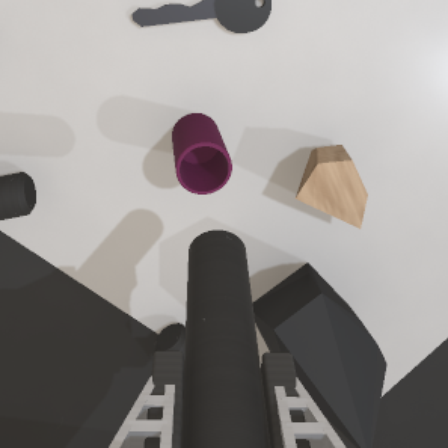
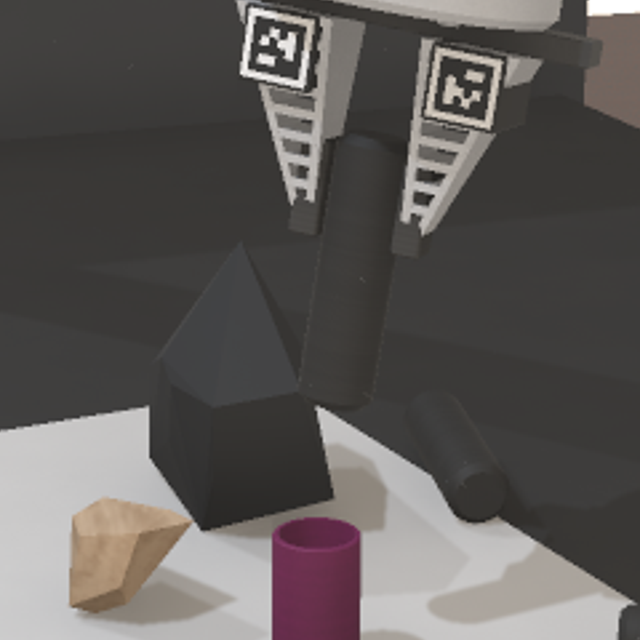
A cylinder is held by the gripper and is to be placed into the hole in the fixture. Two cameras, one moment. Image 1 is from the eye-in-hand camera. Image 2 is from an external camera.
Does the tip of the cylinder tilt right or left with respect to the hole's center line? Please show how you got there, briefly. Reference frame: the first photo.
Tip at (217, 248)
50 mm back along its center line: (224, 423)
If it were straight, that would be at (252, 398)
The difference has a component of 33.3 px left
At about 4.94 px/mm, that's 33.3 / 4.94 = 6.7 mm
Its tail end leans asin(6.7 / 50) = 8° that way, so its tip points right
Answer: Right
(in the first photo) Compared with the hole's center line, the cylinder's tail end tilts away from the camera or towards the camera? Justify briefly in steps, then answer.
If it were straight, the cylinder would be seen about 36° from end-on
It's seen about 43° from end-on
Its tail end leans 43 - 36 = 7° away from the camera, so its tip points towards the camera
Answer: Away
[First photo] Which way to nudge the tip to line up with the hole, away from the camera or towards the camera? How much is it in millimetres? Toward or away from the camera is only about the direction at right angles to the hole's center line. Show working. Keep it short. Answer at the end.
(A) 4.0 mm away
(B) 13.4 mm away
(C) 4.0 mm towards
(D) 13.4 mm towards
The first photo: tip at (217, 248), hole at (204, 169)
The second photo: tip at (333, 403), hole at (317, 533)
Let g be the gap along the axis, d the offset away from the first photo's camera, and s the offset to the right in the first photo
s ≈ -2.1 mm
In the first photo it looks 24.1 mm out along the axis: 0.44 g + 0.9 d + 0.01 s = 24.1
In the second photo it looks 30.2 mm out along the axis: 0.92 g + 0.38 d + 0.04 s = 30.2
Solving: g = 27.4 mm, d = 13.4 mm
Answer: D
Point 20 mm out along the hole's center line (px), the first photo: (211, 196)
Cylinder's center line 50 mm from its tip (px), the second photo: (368, 192)
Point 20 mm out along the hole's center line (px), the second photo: (318, 452)
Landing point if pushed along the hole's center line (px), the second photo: (332, 512)
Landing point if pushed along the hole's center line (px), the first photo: (206, 203)
